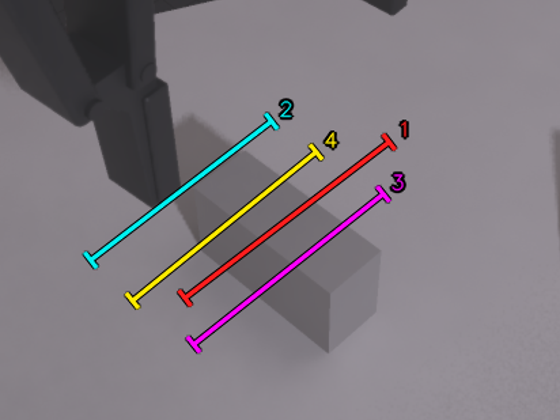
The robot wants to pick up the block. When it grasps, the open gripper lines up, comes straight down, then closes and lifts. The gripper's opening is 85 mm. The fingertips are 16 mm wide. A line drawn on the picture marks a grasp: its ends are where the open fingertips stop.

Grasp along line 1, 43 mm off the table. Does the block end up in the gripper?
No
